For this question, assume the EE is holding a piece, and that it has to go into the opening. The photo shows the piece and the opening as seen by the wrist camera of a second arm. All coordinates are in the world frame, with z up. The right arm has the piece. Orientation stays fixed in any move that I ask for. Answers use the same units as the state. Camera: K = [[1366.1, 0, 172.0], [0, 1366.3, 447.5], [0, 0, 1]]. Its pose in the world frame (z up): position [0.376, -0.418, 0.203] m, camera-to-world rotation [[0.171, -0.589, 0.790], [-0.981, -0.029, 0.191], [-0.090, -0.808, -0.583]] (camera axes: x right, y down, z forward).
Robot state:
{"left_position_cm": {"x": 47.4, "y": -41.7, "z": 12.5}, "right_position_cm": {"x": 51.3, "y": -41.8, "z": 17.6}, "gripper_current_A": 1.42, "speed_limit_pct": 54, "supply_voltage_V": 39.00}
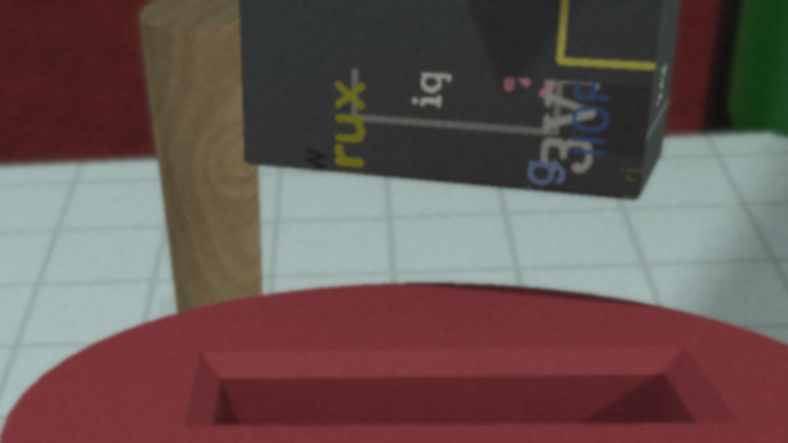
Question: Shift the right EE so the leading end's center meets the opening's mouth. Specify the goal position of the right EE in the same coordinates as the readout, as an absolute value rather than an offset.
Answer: {"x": 48.2, "y": -41.8, "z": 16.9}
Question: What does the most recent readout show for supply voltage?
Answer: 39.00 V
